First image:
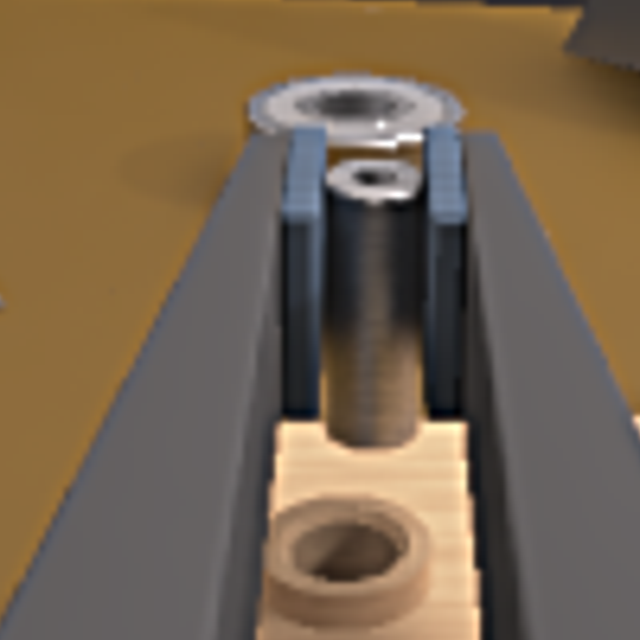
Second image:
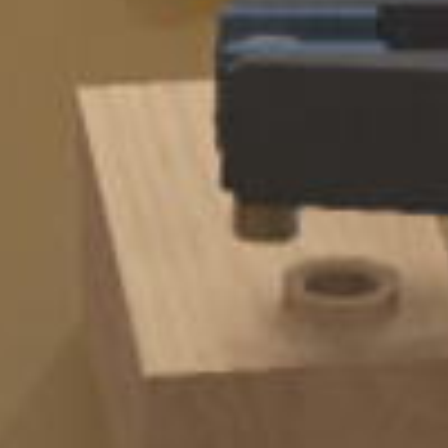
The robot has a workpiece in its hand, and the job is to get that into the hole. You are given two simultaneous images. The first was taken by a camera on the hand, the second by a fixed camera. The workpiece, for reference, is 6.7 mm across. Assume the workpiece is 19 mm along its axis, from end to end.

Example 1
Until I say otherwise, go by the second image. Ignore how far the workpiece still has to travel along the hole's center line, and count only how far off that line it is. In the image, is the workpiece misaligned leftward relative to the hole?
Yes

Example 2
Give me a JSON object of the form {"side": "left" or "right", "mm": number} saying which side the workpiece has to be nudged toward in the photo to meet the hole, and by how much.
{"side": "right", "mm": 7.4}

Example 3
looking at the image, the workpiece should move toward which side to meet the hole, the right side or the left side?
the right side

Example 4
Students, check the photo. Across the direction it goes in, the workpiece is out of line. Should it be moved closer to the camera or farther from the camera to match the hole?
Closer

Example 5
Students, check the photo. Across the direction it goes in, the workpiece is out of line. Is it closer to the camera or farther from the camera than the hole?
Farther
